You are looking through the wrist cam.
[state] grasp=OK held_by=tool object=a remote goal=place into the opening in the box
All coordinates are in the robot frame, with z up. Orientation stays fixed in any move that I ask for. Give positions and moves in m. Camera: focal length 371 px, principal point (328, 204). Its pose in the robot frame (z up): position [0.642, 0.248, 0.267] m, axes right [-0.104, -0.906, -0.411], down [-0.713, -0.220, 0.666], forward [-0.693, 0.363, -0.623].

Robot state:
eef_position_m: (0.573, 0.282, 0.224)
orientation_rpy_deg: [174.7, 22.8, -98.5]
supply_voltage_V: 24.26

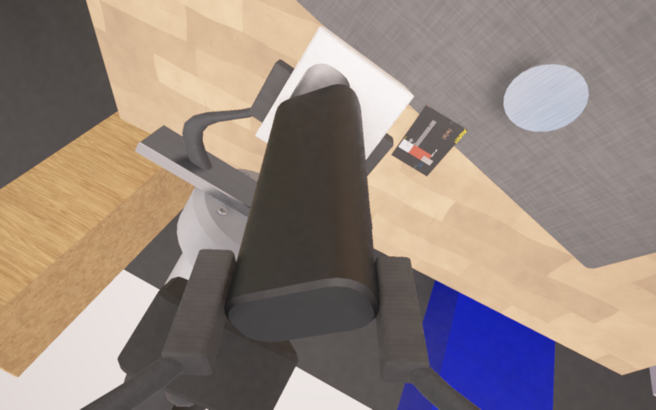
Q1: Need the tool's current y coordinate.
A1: 0.282 m

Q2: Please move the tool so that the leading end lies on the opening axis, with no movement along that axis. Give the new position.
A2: (0.575, 0.284, 0.224)
